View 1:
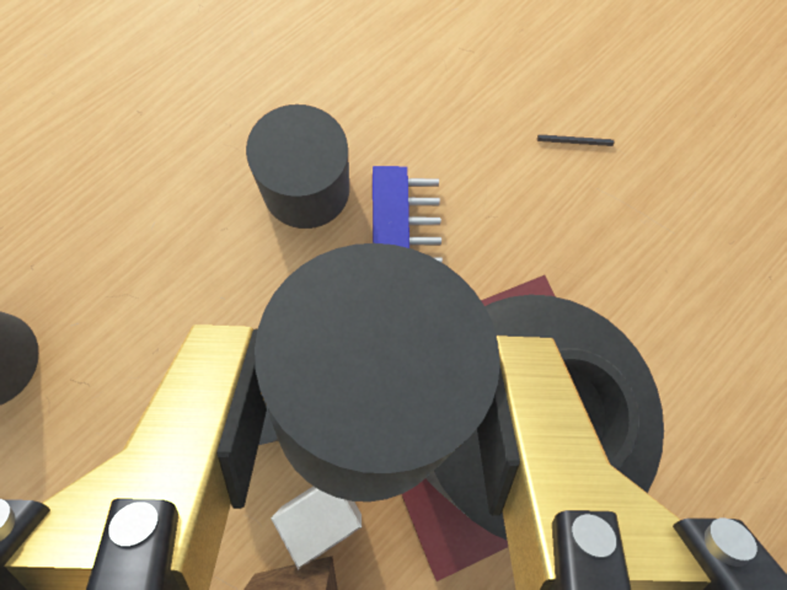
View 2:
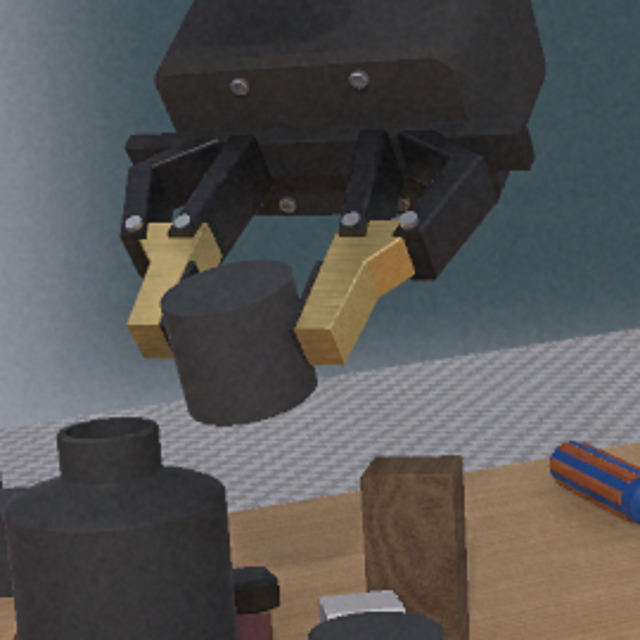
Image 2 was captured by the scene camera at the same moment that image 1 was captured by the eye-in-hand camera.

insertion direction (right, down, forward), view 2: [0.11, 0.95, 0.29]
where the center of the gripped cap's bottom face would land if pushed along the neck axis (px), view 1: (365, 407)

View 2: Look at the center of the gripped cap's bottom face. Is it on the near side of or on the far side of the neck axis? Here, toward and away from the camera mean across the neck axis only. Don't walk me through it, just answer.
near side

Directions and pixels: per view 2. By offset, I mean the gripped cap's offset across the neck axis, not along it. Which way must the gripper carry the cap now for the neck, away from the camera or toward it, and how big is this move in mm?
Away from the camera, 22.1 mm.
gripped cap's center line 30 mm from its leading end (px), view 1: (380, 346)
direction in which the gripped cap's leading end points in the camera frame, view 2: [0.27, 0.85, 0.45]
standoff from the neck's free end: 9.9 mm
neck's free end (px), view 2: (107, 428)

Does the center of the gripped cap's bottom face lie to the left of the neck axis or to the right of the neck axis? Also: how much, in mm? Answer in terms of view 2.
right, 38.9 mm

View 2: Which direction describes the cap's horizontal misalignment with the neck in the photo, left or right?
Right
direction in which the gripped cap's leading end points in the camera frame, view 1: [-0.11, 0.46, 0.88]

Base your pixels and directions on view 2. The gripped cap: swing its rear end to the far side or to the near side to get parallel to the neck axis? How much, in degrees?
far side, 11°

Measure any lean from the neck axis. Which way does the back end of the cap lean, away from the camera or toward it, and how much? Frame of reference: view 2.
Toward the camera, 11 degrees.
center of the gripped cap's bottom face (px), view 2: (252, 396)
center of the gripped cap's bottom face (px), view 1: (365, 406)
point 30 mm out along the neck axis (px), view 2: (96, 319)
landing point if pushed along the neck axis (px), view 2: (255, 433)
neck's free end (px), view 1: (576, 413)

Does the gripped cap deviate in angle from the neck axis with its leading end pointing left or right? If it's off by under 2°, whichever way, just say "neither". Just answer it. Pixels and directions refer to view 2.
right

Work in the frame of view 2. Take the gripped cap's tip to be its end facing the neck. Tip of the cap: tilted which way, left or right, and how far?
9° to the right
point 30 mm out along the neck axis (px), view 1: (652, 410)

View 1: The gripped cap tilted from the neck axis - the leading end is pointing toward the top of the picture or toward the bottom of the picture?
down
